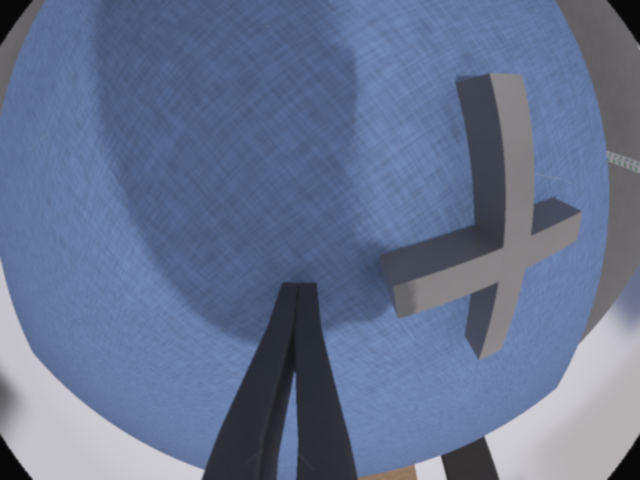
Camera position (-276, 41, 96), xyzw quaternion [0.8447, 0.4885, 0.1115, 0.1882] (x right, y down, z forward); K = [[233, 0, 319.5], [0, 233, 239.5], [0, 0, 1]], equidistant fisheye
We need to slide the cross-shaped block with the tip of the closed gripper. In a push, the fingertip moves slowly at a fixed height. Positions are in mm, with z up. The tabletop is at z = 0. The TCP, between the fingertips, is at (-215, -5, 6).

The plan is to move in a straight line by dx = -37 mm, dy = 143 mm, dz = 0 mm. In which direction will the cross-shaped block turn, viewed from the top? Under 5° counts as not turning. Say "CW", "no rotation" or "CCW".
CW

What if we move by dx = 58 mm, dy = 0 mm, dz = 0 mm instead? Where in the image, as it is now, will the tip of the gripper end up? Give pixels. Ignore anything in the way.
(349, 357)
